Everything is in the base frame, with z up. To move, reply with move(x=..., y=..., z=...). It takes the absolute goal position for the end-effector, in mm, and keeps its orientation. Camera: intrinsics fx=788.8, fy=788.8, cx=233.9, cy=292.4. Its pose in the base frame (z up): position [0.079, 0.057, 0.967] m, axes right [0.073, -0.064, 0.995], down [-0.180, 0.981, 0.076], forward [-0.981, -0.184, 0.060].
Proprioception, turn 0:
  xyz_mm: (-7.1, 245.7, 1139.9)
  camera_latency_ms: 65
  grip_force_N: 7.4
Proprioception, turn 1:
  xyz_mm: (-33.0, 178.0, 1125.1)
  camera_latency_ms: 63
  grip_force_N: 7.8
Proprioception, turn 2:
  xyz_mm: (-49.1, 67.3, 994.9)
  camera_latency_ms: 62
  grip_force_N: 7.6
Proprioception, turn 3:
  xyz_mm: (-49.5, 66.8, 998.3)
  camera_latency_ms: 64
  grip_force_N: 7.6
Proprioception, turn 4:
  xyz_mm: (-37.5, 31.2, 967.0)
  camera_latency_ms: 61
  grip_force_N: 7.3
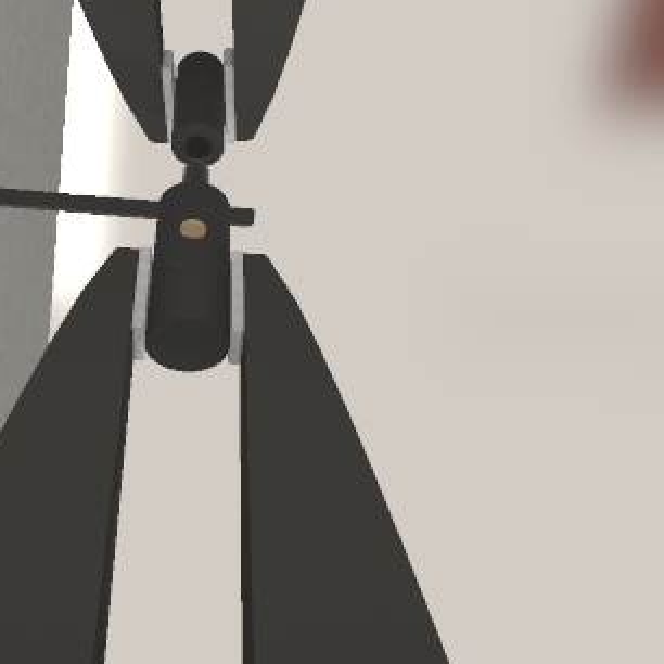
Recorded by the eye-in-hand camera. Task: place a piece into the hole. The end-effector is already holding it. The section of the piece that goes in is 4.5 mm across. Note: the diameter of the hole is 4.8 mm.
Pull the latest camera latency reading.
61 ms
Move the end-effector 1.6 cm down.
move(x=-37.5, y=31.2, z=951.0)
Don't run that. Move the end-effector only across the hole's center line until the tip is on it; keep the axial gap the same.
move(x=-35.3, y=29.8, z=967.0)
